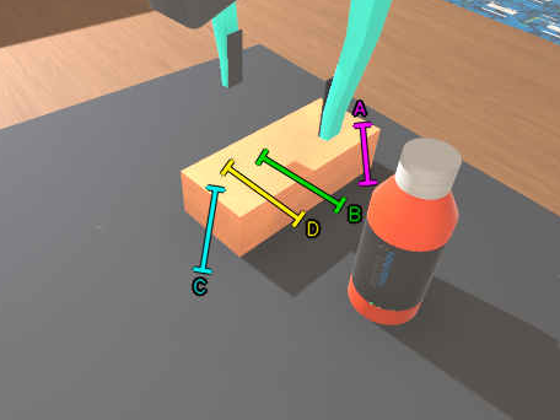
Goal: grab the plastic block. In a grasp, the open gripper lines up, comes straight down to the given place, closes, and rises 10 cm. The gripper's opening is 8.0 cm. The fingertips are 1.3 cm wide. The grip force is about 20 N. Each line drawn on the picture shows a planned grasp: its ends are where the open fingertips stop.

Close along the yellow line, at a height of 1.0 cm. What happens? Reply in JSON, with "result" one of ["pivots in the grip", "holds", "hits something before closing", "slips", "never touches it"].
{"result": "holds"}
